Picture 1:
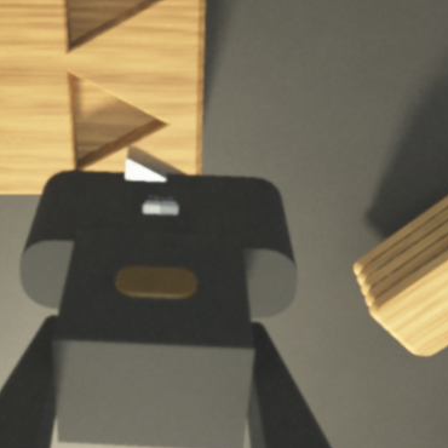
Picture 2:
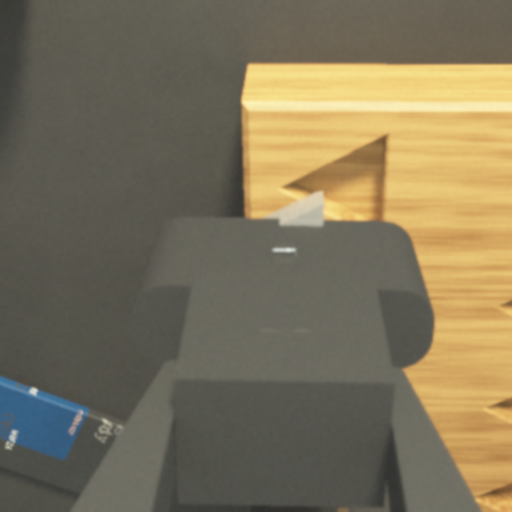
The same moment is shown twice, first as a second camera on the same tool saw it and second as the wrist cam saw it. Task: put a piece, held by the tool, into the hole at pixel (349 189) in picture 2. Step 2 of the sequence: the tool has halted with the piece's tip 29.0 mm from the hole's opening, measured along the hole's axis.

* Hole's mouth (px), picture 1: (103, 123)
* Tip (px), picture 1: (162, 187)
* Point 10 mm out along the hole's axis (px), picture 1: (100, 139)
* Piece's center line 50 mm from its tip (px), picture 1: (154, 335)
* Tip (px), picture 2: (283, 237)
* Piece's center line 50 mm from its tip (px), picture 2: (282, 383)
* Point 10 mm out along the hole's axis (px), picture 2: (352, 208)
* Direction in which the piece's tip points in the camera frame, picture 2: [0.00, -0.36, 0.93]
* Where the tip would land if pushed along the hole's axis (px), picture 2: (285, 178)
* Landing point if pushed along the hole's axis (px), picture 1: (163, 134)
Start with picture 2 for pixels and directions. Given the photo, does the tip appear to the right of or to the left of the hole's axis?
Left
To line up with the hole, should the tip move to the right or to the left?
Right
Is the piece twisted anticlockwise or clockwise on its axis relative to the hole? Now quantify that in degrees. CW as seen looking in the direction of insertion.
Clockwise, 2°
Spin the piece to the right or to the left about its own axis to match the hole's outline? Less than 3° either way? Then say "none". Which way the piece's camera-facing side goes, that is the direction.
none
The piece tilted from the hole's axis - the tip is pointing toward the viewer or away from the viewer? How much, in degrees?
Away, 3°
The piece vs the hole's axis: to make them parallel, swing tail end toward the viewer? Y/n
No
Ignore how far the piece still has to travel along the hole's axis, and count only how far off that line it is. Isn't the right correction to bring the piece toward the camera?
No
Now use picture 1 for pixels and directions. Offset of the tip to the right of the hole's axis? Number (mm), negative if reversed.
17.6
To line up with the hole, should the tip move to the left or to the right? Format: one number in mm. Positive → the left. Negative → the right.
17.6
